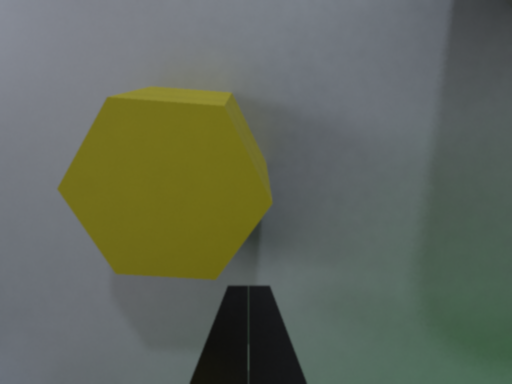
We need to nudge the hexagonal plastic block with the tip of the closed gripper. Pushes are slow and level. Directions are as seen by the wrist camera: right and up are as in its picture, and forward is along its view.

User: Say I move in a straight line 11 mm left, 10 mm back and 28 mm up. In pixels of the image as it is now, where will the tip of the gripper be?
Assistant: (215, 218)

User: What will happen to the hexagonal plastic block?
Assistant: It slides along with almost no turn.

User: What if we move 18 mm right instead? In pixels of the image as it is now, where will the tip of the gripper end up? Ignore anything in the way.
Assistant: (300, 296)

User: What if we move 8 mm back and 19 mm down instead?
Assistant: (248, 360)

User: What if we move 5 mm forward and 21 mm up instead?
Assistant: (249, 233)
